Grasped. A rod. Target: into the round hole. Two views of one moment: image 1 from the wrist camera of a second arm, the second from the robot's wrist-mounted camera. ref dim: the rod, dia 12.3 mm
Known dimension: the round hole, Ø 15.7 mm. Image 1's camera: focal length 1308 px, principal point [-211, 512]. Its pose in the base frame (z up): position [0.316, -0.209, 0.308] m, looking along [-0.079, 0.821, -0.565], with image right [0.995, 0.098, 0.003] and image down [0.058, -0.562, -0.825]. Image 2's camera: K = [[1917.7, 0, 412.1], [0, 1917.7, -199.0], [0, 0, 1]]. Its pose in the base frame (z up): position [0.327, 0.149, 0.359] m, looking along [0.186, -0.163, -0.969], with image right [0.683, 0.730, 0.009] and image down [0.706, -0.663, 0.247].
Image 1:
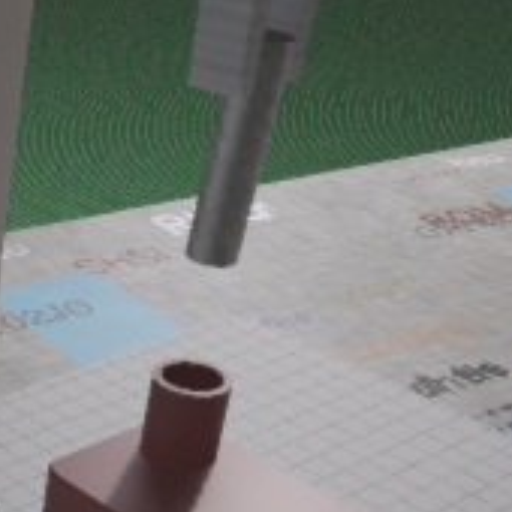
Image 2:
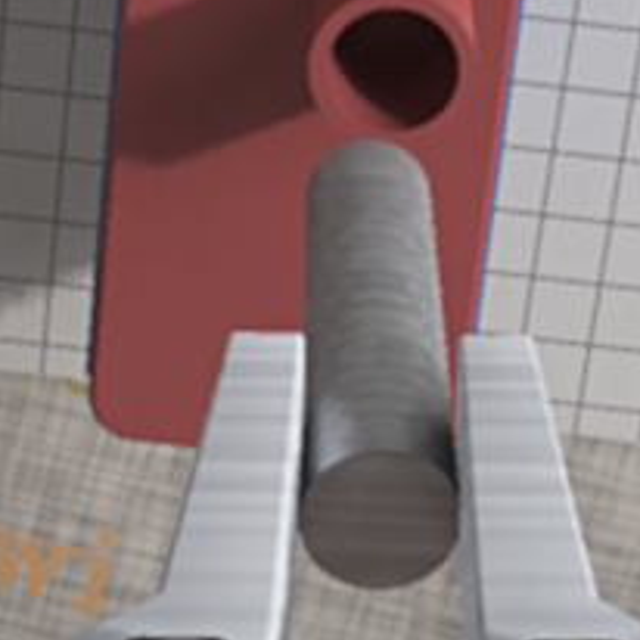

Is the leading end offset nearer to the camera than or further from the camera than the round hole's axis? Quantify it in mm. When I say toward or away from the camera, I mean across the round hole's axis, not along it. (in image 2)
0 mm
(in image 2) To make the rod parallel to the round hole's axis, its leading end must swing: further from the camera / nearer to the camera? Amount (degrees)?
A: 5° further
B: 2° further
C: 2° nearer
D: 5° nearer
B
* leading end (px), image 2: [367, 195]
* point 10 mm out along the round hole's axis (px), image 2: [392, 104]
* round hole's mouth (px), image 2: [393, 70]
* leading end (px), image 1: [211, 256]
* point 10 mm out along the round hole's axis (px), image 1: [199, 340]
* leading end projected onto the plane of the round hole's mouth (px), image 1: [186, 379]
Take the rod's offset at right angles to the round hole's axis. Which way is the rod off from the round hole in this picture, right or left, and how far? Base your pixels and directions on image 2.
Left, 2 mm
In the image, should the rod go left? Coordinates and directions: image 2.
No
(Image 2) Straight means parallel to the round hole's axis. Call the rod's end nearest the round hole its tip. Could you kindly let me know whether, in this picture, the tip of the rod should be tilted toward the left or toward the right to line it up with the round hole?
The tip should be tilted toward the right.
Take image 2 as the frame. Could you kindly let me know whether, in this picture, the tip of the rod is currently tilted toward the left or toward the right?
The tip is tilted toward the left.
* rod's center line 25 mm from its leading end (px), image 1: [236, 153]
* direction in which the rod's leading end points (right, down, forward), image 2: [-0.04, -0.28, 0.96]
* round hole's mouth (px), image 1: [192, 376]
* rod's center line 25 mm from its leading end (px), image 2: [373, 331]
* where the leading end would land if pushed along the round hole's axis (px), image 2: [371, 69]
